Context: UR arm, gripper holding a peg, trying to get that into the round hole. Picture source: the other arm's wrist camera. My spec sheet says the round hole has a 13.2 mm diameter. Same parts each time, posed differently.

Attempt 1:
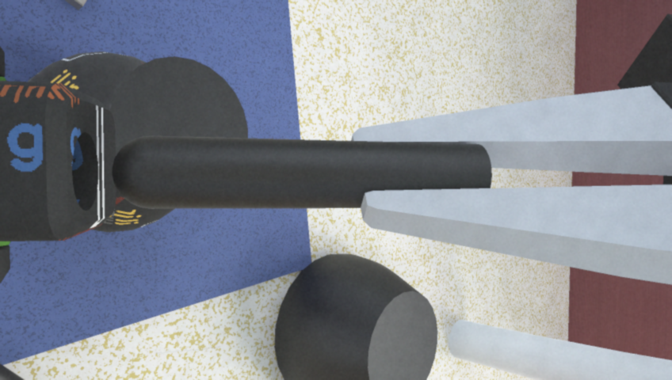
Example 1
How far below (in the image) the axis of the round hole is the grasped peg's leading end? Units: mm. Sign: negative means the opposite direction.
0.0
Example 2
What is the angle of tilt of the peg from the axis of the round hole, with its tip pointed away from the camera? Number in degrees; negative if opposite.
0
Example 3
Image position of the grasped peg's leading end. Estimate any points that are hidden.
[114, 171]
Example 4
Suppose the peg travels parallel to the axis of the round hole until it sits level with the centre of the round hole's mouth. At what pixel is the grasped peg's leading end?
[86, 171]

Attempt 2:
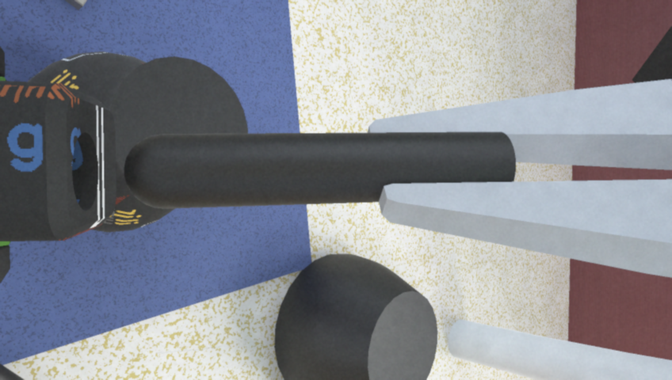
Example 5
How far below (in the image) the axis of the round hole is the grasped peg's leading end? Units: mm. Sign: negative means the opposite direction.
0.0
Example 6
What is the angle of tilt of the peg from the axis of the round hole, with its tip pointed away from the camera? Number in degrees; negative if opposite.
+2
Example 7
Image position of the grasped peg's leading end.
[126, 172]
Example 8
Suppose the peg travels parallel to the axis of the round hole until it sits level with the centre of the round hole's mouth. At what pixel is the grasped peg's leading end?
[82, 171]

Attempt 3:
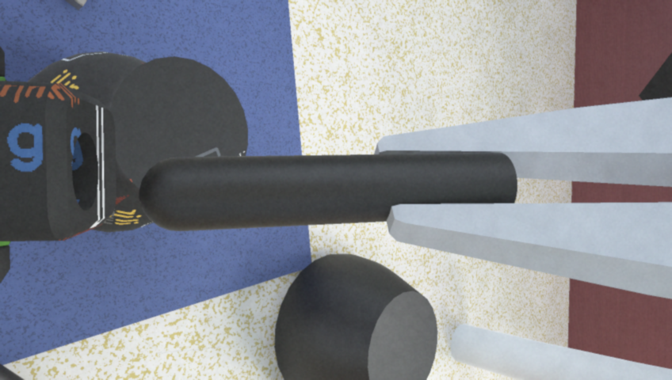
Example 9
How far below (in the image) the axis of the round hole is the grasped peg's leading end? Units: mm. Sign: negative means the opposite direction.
+3.9
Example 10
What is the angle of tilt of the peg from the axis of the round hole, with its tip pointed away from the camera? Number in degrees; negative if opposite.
-2
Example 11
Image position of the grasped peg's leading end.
[140, 195]
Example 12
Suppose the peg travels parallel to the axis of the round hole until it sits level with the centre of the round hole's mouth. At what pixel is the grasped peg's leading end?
[81, 195]

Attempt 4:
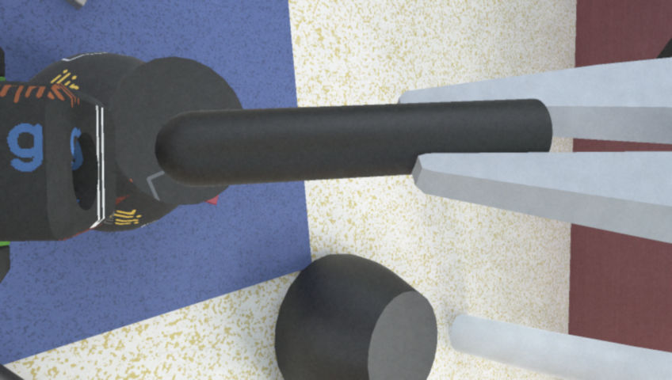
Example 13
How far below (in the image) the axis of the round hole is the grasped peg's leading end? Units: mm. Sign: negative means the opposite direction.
-3.6
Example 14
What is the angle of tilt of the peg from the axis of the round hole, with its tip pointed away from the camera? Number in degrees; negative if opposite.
+3
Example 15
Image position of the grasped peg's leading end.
[156, 151]
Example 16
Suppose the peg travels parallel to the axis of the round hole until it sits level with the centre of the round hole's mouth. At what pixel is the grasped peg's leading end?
[77, 149]

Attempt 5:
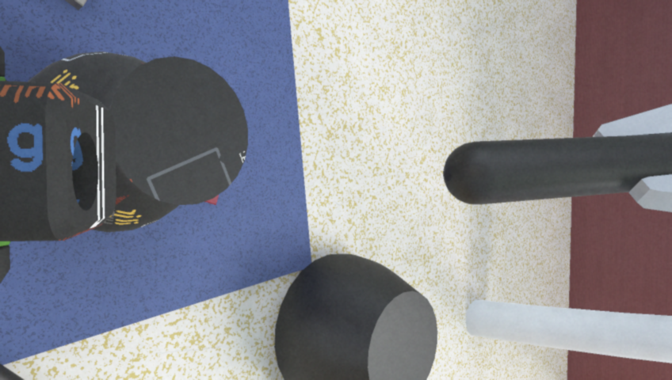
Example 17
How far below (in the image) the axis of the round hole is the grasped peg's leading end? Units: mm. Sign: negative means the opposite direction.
-0.2
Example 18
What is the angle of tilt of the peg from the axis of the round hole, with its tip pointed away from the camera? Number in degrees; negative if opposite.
-7
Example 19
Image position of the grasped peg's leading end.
[448, 174]
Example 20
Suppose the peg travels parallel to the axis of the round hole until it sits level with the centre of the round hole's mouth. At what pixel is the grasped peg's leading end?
[86, 170]

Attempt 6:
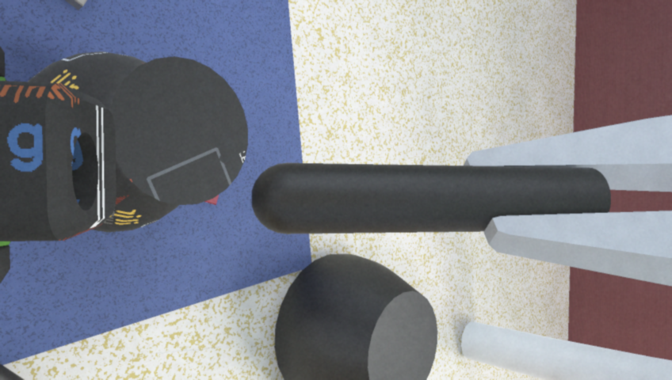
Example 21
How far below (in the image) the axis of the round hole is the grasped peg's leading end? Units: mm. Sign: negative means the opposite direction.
+4.4
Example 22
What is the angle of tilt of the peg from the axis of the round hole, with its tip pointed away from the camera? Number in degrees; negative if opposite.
0
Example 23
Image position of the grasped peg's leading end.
[251, 198]
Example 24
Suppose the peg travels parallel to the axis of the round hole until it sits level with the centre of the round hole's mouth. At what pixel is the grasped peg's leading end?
[81, 198]

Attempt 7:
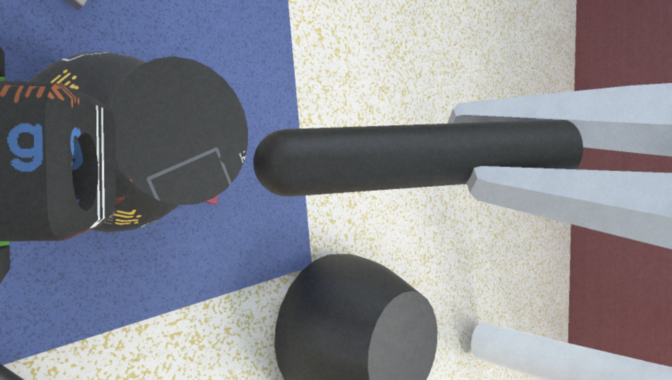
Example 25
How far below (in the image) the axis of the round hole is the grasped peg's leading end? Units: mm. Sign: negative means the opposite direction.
-1.6
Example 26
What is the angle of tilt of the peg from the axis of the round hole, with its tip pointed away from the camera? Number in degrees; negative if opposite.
-4
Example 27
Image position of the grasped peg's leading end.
[253, 164]
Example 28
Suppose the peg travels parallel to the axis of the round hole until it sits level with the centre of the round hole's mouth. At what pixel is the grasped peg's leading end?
[89, 162]

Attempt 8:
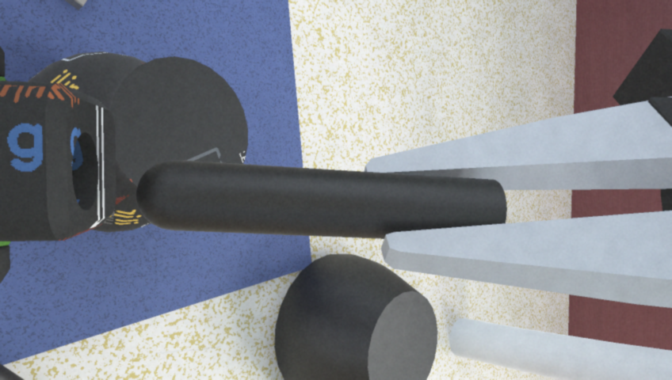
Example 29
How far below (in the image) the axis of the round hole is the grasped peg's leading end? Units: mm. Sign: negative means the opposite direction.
+3.7
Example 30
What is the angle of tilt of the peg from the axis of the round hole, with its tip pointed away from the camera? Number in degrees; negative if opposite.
+2
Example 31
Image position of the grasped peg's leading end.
[138, 193]
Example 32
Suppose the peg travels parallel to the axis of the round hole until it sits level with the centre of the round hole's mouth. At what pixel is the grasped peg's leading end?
[91, 193]
